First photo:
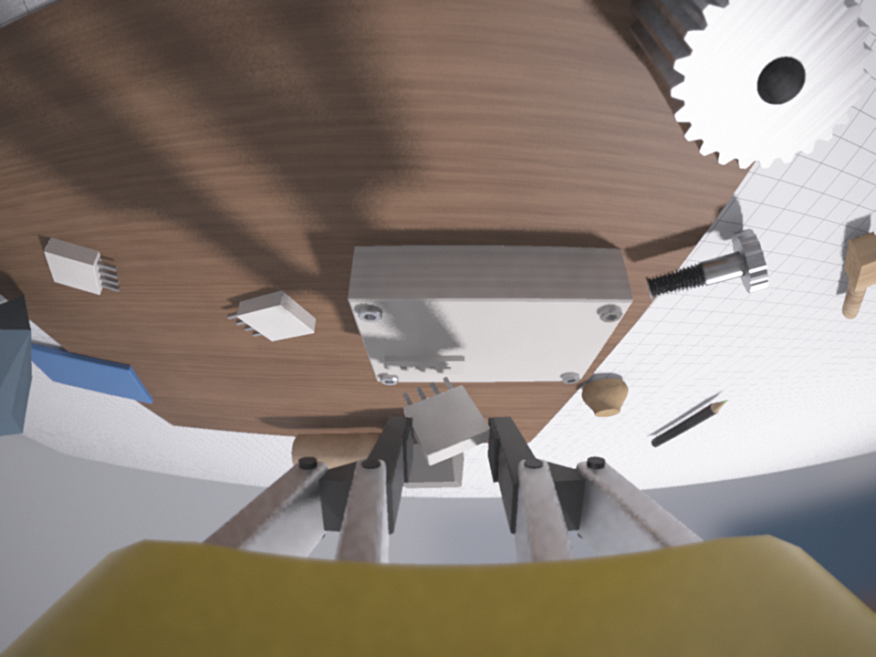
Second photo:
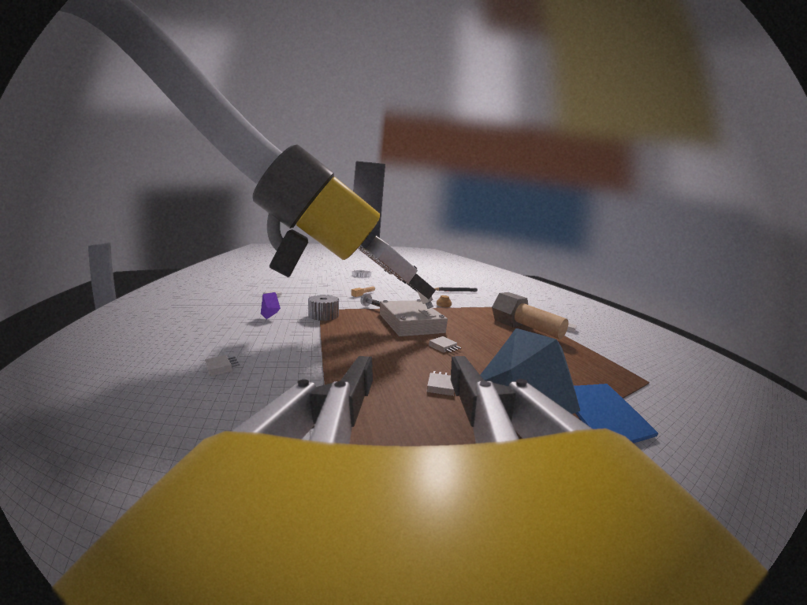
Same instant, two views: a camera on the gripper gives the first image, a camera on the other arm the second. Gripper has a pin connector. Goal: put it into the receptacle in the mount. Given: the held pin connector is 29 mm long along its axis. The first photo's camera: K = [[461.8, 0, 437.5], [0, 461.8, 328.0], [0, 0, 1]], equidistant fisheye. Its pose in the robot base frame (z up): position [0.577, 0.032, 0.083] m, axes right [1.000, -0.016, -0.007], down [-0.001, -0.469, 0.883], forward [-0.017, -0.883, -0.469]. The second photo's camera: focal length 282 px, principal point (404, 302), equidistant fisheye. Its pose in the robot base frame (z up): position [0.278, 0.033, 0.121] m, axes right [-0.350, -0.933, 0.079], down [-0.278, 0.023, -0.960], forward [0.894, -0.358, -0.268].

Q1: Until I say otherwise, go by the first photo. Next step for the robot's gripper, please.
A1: Tilt the pin connector's back end 23 deg left and 24 deg farther from the camera, pivoting on its tip. Move the pin connector 3.9 mm closer to the camera. Then guide it straight in.
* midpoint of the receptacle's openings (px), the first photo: (425, 368)
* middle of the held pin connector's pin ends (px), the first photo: (425, 386)
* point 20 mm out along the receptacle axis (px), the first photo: (424, 424)
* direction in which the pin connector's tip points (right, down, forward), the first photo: [-0.39, -0.58, 0.71]
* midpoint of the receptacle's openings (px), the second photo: (427, 312)
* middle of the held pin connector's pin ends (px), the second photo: (430, 308)
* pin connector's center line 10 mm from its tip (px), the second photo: (427, 300)
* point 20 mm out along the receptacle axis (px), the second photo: (428, 296)
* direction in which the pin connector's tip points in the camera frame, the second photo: [0.40, 0.92, -0.01]
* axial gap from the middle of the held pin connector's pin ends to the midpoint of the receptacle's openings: 5.1 mm
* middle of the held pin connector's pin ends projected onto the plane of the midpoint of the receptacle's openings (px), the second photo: (430, 312)
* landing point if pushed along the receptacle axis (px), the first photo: (425, 372)
